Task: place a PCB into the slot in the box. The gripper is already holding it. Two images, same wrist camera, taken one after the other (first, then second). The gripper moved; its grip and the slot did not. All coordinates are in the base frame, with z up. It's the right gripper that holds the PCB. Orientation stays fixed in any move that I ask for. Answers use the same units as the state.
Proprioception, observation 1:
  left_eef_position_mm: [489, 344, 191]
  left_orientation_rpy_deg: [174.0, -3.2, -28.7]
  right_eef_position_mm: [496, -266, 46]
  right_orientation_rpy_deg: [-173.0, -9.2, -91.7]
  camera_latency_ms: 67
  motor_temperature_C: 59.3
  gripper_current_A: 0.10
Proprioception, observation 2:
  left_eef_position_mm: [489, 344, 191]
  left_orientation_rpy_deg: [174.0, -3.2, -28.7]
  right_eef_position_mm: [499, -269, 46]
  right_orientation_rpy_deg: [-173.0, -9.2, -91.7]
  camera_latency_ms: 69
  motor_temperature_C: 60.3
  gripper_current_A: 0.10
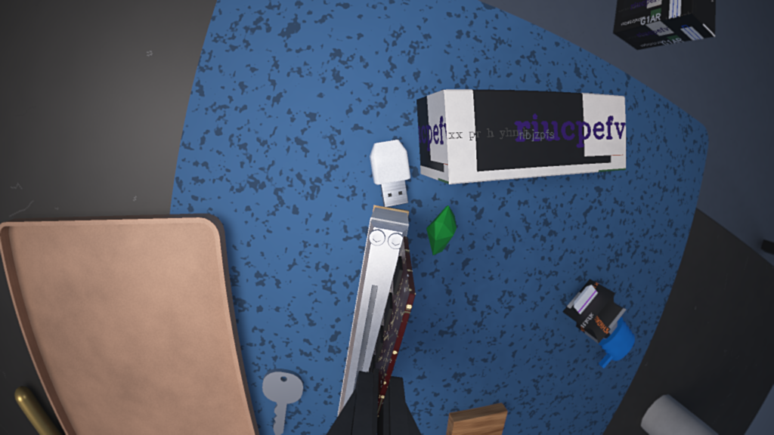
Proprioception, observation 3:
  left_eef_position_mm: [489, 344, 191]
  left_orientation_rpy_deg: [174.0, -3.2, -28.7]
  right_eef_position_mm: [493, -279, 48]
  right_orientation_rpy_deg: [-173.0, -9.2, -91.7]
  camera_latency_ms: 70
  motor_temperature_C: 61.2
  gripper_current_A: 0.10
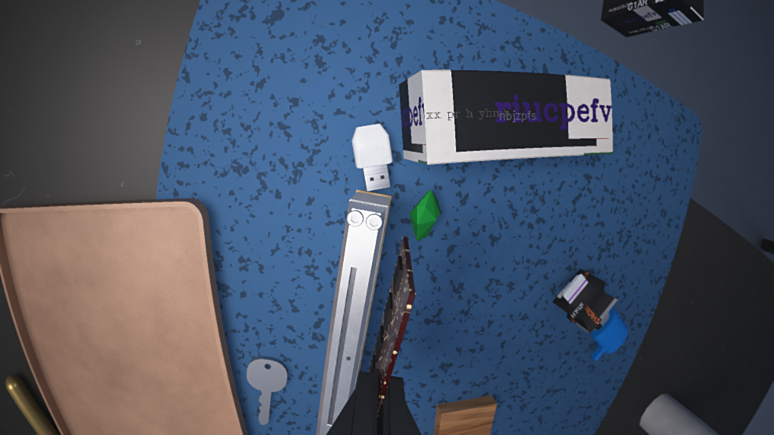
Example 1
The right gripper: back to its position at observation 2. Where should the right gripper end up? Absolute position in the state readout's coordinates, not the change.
[499, -269, 46]
